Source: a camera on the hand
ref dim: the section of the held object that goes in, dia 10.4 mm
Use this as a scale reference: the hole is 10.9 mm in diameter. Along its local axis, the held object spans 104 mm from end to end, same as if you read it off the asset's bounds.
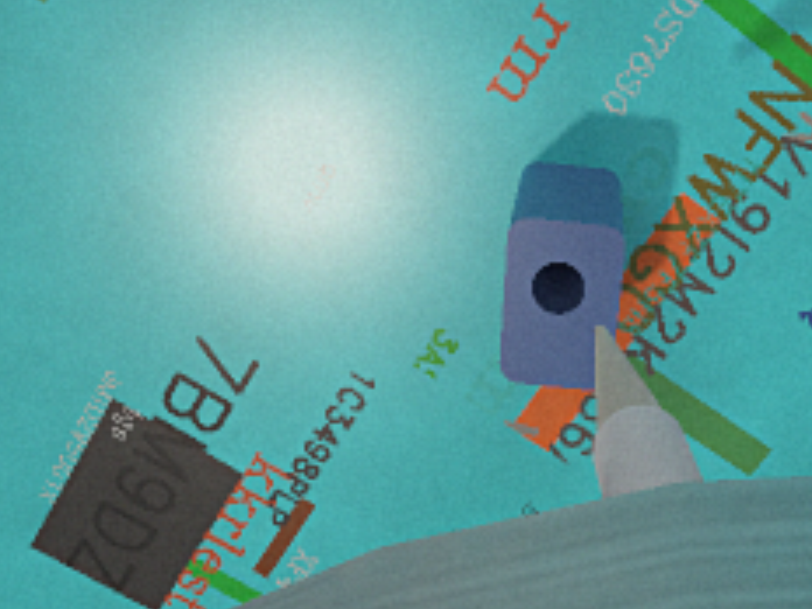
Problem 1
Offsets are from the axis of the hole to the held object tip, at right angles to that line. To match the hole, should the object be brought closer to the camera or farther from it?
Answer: Farther
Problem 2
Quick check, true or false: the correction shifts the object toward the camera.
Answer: False
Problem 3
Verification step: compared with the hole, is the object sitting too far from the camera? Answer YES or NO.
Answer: NO
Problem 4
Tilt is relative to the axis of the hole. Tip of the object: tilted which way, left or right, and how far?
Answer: 6° to the left
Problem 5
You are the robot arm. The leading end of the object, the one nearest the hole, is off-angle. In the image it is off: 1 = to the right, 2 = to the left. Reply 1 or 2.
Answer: 2
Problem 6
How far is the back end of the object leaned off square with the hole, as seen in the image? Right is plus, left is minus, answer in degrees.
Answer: 6°
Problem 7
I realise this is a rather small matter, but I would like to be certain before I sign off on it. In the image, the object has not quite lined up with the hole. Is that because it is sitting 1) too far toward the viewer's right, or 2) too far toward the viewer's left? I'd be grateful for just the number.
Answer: 1
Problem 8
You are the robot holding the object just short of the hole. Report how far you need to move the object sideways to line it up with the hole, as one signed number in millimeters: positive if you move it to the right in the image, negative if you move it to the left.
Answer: -7.8 mm
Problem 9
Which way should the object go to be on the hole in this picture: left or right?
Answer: left
